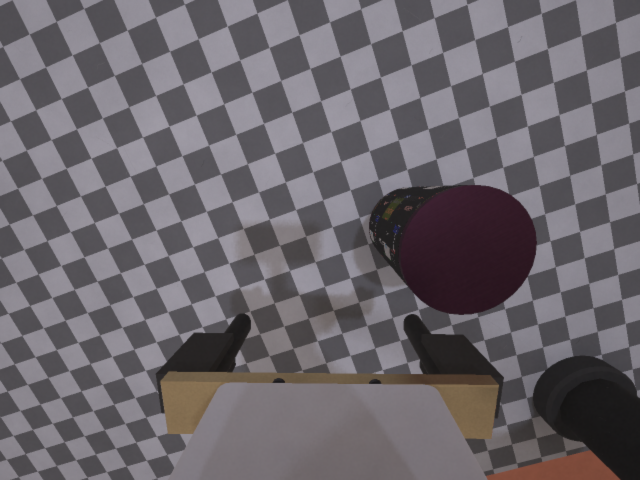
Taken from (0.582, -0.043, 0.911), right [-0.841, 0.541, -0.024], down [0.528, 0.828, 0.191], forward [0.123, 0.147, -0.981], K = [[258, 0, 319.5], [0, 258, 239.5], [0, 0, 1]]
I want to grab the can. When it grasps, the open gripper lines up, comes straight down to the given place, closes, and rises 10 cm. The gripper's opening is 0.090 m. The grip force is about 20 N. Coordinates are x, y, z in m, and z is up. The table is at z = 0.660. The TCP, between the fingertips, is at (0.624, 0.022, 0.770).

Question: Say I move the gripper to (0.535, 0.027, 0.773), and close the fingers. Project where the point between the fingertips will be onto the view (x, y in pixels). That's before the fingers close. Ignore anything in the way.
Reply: (468, 252)

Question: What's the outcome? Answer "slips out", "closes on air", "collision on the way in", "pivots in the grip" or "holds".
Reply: closes on air

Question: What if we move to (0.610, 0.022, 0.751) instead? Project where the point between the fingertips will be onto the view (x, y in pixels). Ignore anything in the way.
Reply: (343, 298)

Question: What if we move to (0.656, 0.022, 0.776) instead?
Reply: (280, 355)

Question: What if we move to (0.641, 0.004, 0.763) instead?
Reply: (287, 308)

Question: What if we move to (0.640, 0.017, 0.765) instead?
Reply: (300, 325)
